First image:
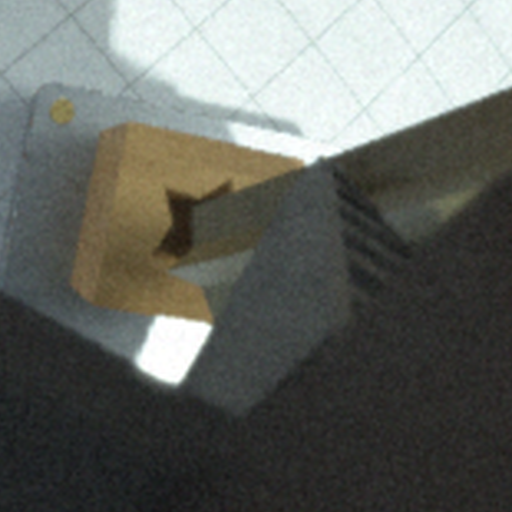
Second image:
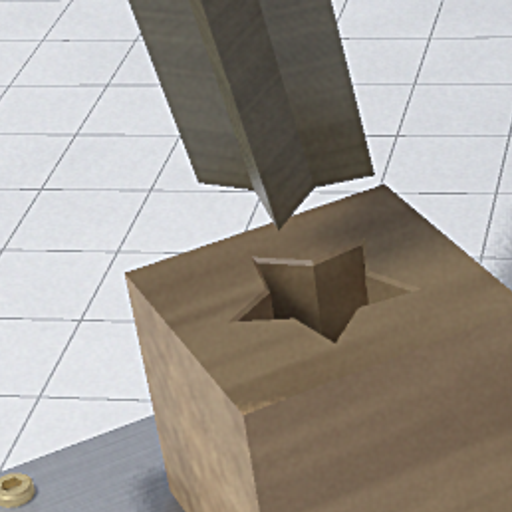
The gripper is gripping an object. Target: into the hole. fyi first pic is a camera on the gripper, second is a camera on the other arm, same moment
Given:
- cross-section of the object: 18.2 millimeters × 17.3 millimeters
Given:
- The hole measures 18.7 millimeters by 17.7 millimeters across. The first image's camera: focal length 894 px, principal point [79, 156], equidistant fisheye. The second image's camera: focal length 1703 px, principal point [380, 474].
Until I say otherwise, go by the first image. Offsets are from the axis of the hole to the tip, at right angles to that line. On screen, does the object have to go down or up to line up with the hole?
Up
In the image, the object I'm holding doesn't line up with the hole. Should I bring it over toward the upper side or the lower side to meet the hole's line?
upper
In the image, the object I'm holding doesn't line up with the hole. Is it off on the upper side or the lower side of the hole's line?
lower
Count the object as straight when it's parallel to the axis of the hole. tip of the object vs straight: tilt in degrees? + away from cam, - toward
-13.0°
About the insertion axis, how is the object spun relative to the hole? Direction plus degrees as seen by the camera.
CW 17.6°
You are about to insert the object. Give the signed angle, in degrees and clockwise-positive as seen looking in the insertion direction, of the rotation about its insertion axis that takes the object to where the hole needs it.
-17.6°
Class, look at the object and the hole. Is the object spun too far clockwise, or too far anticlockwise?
clockwise
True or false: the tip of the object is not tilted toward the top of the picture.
True
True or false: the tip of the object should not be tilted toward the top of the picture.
False
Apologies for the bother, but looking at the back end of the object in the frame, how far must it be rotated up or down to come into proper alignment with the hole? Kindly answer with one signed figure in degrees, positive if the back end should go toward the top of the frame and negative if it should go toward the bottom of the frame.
-15.8°
